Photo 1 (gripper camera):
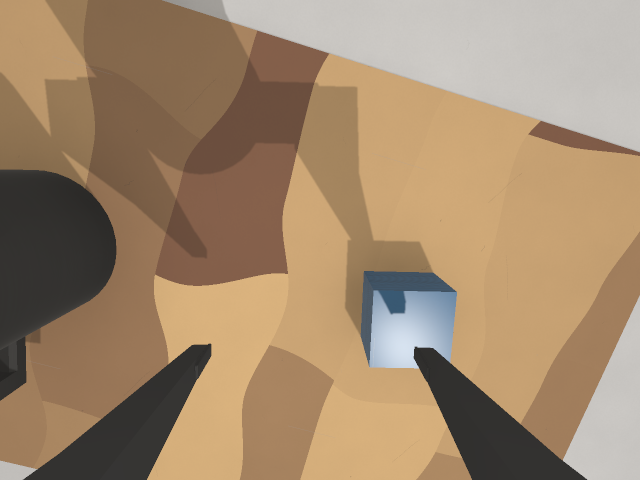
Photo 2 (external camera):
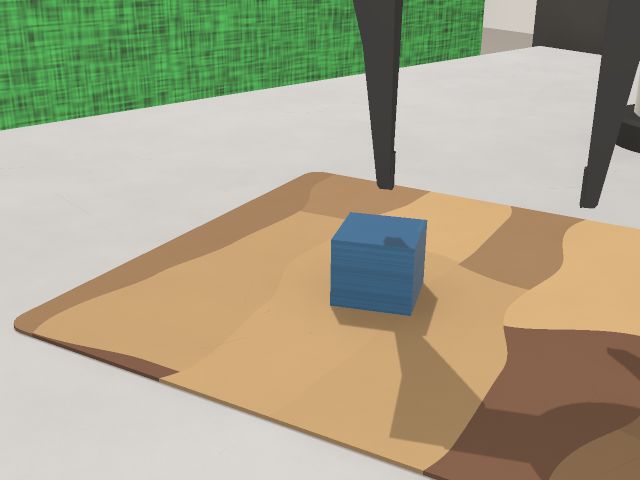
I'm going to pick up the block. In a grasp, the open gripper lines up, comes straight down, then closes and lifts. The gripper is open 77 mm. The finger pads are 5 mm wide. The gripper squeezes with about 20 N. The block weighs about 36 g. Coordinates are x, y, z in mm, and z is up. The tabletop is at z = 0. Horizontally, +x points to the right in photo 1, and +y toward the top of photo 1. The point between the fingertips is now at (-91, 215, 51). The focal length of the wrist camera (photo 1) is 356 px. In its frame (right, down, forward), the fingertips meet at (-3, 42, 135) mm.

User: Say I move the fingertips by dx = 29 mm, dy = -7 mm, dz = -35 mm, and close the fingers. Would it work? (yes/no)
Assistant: yes

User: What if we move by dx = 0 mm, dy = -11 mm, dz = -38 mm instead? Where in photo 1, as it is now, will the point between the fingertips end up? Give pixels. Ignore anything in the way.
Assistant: (313, 333)

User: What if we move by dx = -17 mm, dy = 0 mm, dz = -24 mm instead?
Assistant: (275, 325)

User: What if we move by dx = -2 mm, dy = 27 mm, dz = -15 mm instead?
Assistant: (307, 272)

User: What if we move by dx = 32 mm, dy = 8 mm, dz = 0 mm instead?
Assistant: (397, 329)

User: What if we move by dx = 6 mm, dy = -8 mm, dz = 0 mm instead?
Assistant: (328, 370)

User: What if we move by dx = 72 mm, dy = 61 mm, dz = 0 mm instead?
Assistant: (516, 190)
